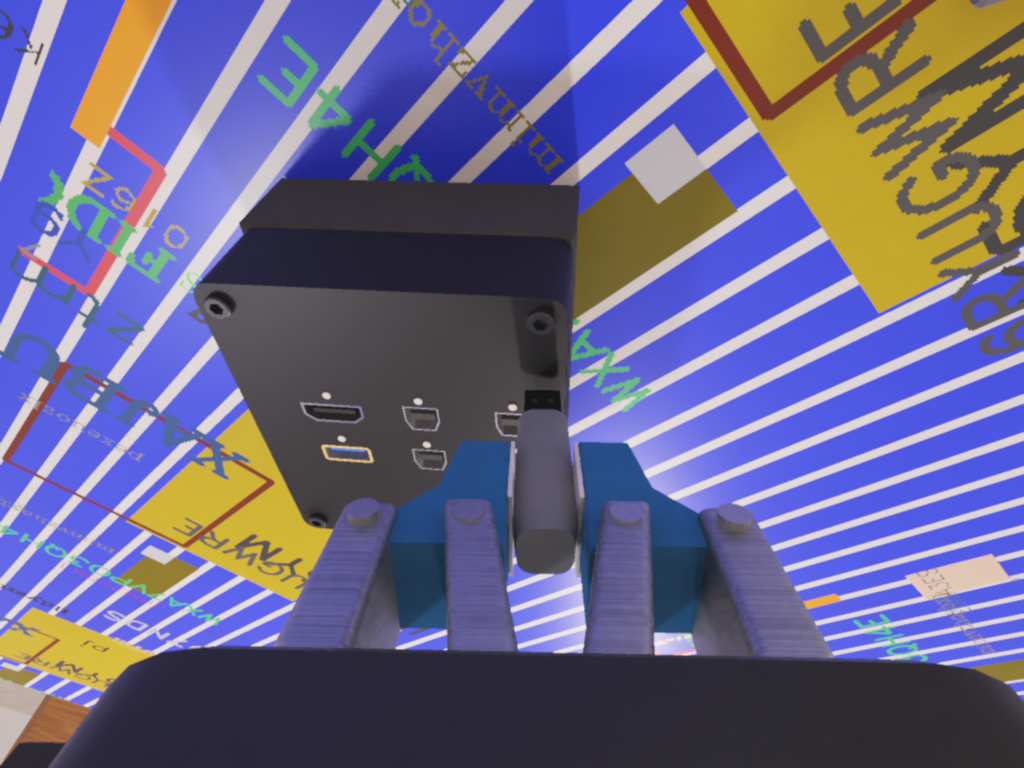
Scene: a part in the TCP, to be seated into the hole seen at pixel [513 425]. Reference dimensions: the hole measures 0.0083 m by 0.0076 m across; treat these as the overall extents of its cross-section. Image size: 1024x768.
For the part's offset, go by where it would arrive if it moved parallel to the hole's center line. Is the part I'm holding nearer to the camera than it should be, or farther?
It's nearer than it should be.

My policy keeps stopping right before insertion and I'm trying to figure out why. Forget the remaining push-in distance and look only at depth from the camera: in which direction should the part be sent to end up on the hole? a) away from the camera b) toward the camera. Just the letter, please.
a

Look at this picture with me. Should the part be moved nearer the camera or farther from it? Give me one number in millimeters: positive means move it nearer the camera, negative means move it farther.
-11.9 mm

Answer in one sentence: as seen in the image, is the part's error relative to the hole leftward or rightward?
Its error is rightward.

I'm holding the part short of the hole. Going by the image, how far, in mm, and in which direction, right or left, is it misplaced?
6.0 mm, right

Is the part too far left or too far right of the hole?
right

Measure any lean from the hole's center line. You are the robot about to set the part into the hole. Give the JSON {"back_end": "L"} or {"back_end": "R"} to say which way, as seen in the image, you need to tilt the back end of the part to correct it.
{"back_end": "L"}

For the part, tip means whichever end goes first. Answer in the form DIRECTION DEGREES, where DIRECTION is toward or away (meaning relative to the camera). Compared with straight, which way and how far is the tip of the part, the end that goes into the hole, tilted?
away 18

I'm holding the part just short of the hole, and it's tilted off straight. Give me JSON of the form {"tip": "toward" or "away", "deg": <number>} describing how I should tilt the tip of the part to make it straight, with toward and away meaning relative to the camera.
{"tip": "toward", "deg": 18}
